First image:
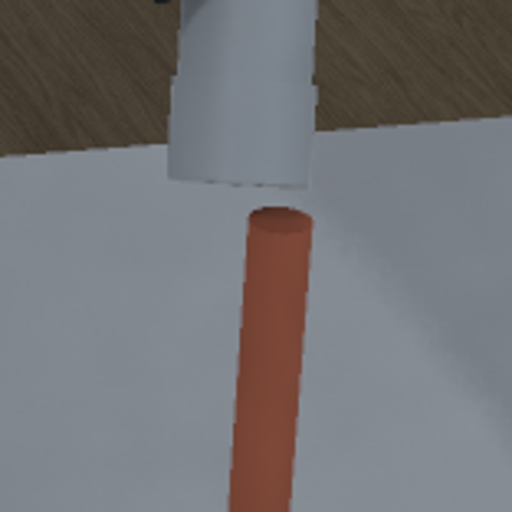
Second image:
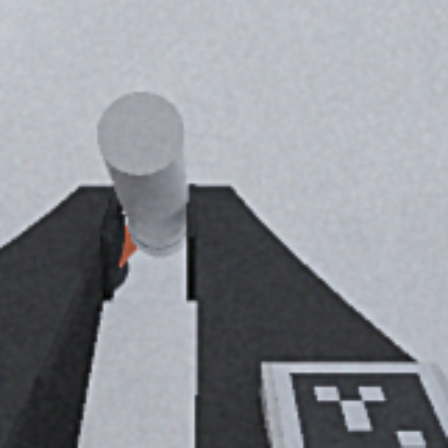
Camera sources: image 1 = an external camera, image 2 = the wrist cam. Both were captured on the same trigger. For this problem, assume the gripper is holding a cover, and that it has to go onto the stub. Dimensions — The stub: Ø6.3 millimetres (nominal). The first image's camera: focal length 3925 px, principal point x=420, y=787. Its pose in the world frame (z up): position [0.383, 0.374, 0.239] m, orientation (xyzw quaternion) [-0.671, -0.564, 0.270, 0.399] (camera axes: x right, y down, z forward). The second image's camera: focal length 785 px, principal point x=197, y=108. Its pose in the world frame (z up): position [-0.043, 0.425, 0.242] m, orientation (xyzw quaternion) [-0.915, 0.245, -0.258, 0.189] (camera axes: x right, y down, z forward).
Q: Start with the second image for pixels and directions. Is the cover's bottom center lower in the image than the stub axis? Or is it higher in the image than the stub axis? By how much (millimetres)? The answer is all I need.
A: 4.3 mm lower

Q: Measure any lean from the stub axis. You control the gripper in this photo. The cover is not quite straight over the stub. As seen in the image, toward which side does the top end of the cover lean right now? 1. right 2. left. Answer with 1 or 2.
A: 2

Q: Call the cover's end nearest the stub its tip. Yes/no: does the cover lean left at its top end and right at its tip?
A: yes

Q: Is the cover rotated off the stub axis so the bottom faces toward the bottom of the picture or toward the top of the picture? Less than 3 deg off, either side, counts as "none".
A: Up

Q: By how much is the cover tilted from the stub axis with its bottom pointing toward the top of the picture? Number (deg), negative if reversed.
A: 10.2
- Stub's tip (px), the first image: x=280, y=220
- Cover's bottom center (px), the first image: x=238, y=184
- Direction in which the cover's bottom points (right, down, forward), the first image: [-0.06, 0.99, 0.14]
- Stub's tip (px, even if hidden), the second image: x=153, y=213
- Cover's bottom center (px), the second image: x=160, y=227
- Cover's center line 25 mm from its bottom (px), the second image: x=155, y=200
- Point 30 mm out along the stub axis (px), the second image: x=203, y=159
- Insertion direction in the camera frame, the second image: [-0.38, 0.47, 0.80]
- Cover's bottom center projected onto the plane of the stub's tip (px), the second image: x=156, y=231
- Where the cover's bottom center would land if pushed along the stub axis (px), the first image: x=236, y=212

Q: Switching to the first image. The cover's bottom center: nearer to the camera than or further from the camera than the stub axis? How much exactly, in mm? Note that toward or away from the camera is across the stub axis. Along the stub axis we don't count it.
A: 1.0 mm further

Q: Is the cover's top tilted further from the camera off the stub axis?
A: Yes

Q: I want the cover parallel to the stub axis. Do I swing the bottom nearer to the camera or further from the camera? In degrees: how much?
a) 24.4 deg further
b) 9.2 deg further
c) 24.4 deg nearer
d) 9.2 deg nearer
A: a
